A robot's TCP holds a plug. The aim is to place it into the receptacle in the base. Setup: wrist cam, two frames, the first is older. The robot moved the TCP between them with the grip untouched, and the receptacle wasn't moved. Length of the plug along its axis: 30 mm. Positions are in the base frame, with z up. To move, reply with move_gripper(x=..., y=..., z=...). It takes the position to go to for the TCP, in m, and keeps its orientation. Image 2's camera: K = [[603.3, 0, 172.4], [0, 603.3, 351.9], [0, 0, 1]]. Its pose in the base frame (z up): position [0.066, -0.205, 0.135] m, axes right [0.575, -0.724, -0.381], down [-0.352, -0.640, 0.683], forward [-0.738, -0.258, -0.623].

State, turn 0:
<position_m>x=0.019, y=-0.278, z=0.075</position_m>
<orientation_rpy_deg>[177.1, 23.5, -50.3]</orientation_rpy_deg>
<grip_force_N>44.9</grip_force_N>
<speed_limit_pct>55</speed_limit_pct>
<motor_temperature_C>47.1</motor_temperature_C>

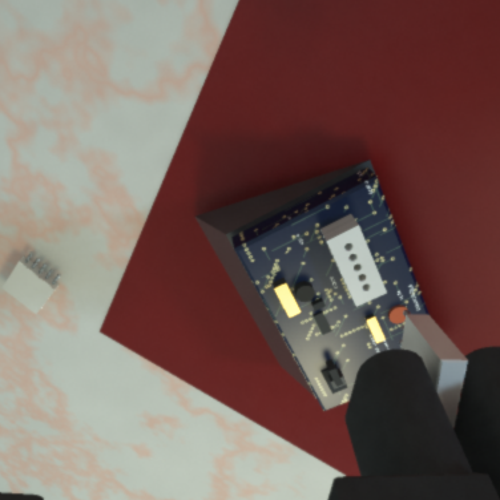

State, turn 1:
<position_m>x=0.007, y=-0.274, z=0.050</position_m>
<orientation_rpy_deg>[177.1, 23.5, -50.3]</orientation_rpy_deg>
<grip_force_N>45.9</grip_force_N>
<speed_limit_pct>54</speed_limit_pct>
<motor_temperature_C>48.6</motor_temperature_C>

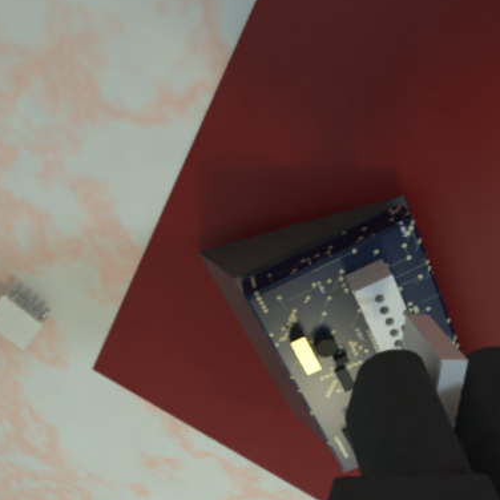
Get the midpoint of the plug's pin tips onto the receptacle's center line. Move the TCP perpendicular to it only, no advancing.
move_gripper(x=0.007, y=-0.274, z=0.050)
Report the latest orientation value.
[177.1, 23.5, -50.3]
